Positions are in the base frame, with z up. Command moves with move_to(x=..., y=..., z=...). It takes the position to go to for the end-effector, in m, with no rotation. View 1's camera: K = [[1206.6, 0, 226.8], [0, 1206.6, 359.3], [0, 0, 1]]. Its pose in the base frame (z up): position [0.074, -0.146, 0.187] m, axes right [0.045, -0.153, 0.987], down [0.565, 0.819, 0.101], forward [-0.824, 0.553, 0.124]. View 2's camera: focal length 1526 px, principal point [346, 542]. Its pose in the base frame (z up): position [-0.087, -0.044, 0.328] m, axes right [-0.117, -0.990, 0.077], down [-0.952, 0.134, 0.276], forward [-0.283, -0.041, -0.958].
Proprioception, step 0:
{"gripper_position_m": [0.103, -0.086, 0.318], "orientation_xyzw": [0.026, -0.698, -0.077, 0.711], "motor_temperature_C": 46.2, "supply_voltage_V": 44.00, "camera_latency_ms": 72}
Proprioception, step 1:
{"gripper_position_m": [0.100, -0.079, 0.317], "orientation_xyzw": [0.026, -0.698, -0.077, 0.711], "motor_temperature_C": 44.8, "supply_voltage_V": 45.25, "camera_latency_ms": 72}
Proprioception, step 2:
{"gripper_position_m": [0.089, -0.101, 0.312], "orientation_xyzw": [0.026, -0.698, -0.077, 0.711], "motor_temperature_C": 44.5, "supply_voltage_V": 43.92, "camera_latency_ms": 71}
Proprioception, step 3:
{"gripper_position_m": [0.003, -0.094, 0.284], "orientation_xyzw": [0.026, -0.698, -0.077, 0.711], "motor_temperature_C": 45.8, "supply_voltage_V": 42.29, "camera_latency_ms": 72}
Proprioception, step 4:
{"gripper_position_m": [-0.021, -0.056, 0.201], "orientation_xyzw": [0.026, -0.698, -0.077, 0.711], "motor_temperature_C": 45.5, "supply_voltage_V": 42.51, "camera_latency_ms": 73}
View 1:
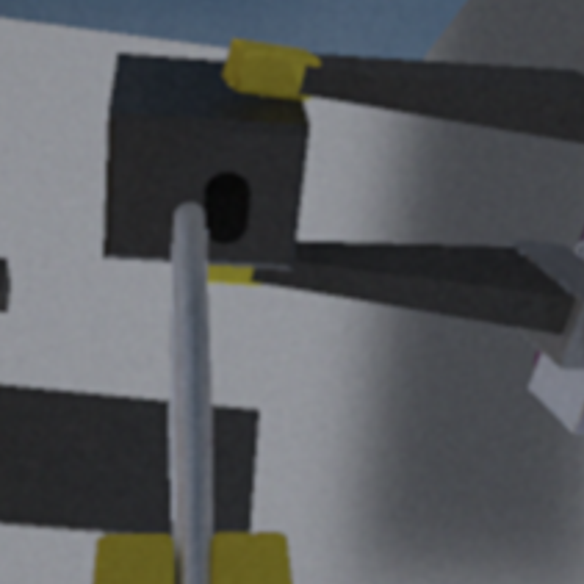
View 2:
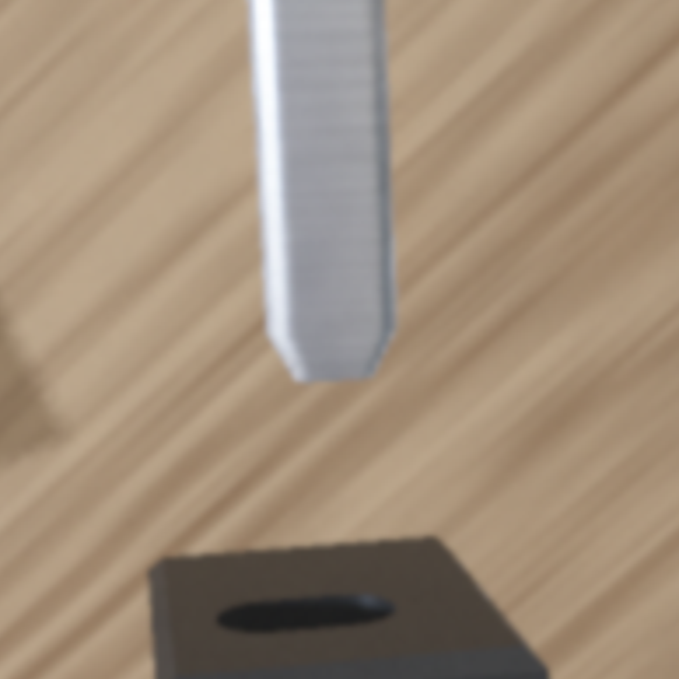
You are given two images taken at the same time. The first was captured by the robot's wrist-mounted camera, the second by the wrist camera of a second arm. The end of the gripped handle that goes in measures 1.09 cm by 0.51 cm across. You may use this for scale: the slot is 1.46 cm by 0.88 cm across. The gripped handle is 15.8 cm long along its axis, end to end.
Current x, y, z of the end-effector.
[-0.021, -0.056, 0.201]
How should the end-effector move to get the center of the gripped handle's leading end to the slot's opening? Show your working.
Now at [-0.021, -0.056, 0.201]
Move by [-0.017, 0.005, 0.008]
x: -0.021 - 0.017 = -0.038
y: -0.056 + 0.005 = -0.051
z: 0.201 + 0.008 = 0.209
Answer: move_to(x=-0.038, y=-0.051, z=0.209)
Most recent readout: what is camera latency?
73 ms
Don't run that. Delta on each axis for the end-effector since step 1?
[-0.121, 0.023, -0.116]
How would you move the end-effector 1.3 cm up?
move_to(x=-0.021, y=-0.056, z=0.214)
